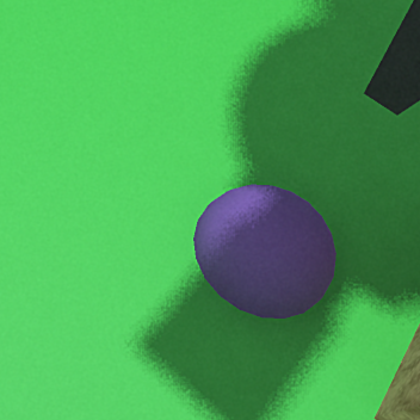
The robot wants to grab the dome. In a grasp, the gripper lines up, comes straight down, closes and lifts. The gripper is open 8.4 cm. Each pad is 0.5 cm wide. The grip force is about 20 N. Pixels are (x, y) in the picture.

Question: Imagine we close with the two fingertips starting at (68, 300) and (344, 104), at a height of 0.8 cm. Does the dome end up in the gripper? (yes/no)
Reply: no
